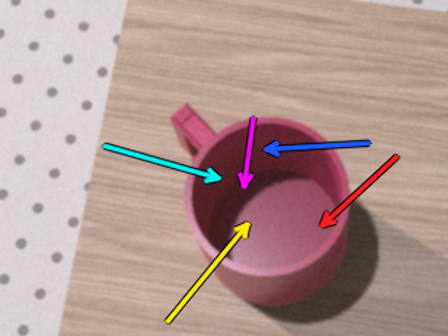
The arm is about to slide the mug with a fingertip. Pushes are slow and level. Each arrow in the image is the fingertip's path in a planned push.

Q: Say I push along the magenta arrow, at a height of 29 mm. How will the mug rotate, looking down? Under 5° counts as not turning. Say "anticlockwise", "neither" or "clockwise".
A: anticlockwise
